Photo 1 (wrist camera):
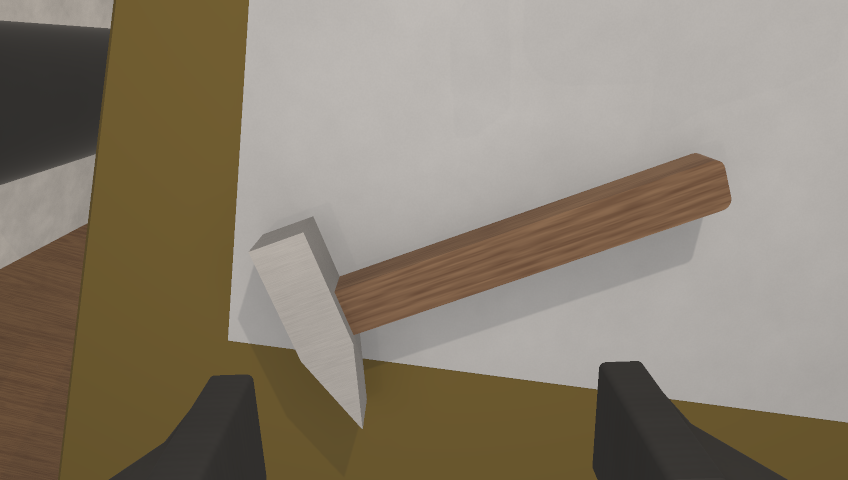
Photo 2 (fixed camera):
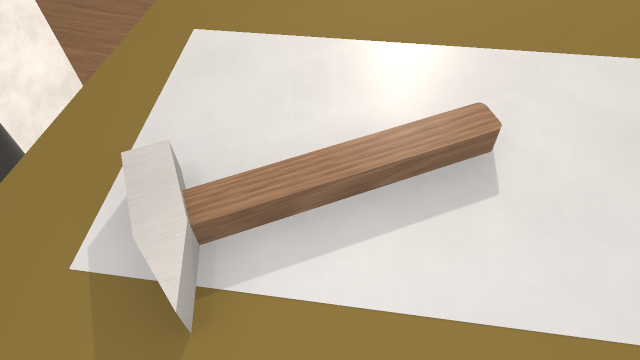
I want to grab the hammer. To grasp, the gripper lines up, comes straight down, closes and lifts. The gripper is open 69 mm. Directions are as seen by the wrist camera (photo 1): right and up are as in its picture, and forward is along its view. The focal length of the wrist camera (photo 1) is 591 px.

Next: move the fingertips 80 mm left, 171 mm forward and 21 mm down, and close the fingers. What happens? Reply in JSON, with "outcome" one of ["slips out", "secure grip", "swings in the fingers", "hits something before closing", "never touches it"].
{"outcome": "hits something before closing"}

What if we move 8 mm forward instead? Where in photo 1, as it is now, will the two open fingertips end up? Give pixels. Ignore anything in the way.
[271, 416] and [584, 406]

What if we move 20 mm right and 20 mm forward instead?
[368, 402] and [655, 392]

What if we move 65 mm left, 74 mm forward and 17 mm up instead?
[125, 306] and [333, 299]

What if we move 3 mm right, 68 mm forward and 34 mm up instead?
[327, 254] and [542, 247]

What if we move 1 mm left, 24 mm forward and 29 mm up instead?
[282, 280] and [561, 271]
